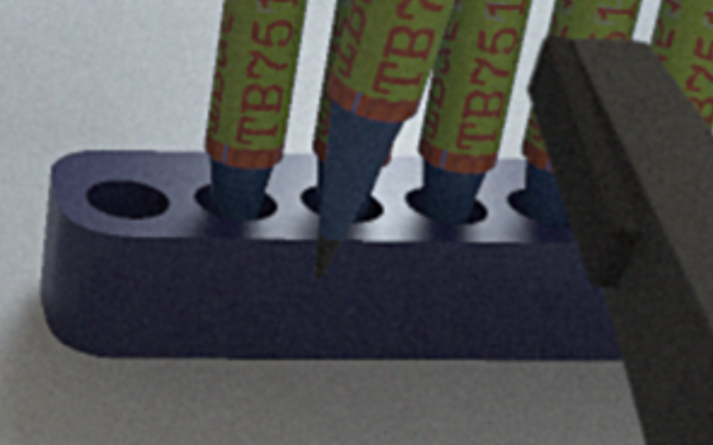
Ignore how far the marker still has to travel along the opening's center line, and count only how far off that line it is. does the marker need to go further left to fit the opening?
yes

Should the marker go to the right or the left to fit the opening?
It should go to the left.

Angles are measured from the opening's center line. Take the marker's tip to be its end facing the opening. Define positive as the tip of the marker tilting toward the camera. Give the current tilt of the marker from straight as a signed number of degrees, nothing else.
-4

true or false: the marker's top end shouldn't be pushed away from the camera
false

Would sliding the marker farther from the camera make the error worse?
No

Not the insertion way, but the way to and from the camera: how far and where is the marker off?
18.2 mm too close to the camera

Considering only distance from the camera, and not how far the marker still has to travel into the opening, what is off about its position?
It is too close to the camera

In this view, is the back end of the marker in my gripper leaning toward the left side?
No
